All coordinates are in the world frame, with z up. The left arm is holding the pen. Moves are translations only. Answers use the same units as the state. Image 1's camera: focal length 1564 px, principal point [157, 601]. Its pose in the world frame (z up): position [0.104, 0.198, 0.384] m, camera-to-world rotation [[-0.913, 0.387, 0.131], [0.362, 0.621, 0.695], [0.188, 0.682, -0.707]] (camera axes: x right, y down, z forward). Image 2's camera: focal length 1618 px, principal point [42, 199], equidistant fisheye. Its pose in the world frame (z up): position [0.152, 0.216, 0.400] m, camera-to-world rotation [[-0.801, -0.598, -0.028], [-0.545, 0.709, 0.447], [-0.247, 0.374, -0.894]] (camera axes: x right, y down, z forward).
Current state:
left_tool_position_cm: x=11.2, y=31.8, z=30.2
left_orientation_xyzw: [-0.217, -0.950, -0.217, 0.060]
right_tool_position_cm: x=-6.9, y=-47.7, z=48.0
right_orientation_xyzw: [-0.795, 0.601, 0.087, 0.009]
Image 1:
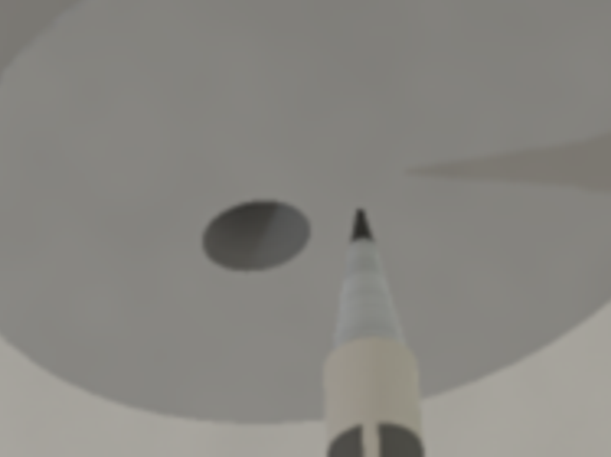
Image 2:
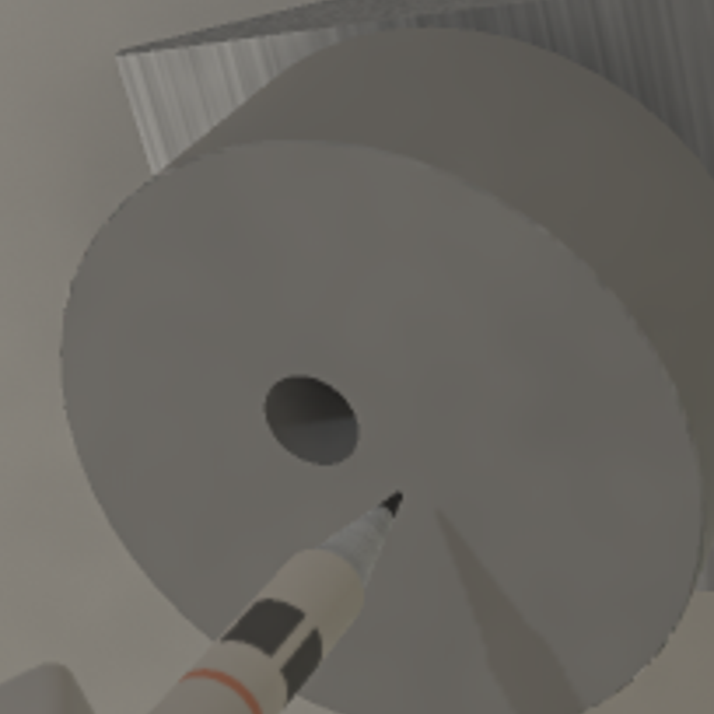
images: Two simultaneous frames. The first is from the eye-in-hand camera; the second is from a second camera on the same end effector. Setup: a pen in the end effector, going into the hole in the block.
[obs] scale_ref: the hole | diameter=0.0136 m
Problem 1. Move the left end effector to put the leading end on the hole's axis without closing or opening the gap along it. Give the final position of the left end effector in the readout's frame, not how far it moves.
x=12.5, y=32.4, z=29.7
